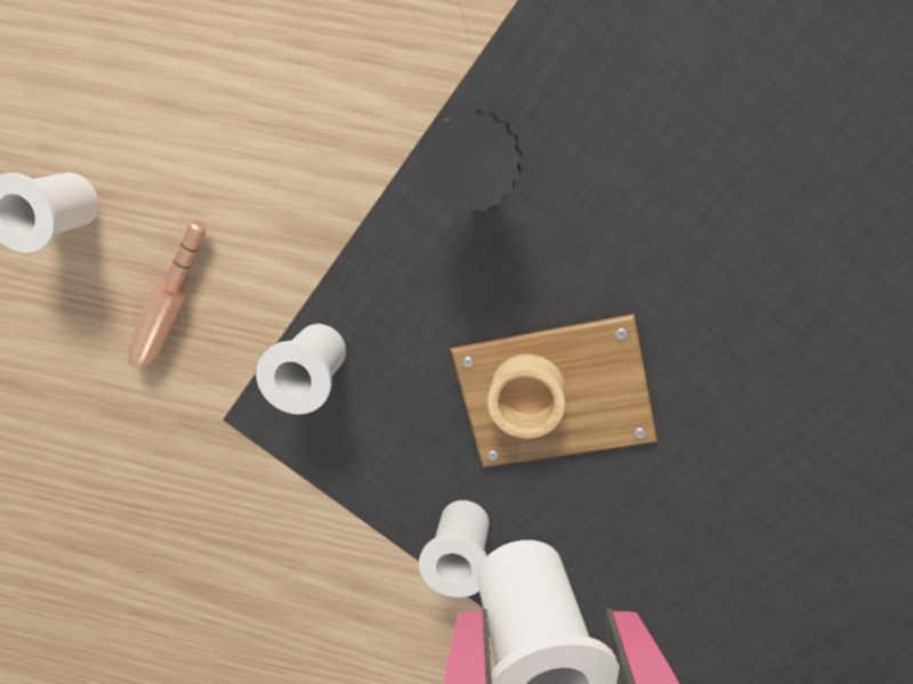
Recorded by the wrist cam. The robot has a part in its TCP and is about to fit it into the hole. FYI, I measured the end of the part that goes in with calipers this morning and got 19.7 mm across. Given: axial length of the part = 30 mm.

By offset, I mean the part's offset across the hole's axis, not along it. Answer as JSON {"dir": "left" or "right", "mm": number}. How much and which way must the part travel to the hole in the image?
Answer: {"dir": "left", "mm": 3.8}
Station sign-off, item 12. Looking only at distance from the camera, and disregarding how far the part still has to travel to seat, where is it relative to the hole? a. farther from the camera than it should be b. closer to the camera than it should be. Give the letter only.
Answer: b
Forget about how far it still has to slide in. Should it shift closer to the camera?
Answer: No
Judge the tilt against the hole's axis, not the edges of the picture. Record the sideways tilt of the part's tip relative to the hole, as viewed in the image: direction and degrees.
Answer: Left, 17.7°
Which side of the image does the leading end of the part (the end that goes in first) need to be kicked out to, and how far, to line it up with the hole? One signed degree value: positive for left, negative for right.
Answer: -17.7°
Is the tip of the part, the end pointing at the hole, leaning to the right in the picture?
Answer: No
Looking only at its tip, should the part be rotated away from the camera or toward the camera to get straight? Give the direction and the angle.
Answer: Away from the camera, 7.3°
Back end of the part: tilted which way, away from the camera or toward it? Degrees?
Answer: Away from the camera, 7.3°
